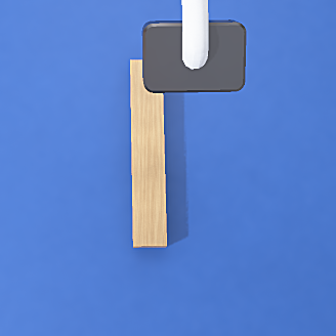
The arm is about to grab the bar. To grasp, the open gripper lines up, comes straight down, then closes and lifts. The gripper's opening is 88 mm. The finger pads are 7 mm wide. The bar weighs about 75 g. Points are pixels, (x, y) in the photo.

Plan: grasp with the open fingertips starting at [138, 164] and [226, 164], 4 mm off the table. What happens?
A finger hits the bar on the way in.
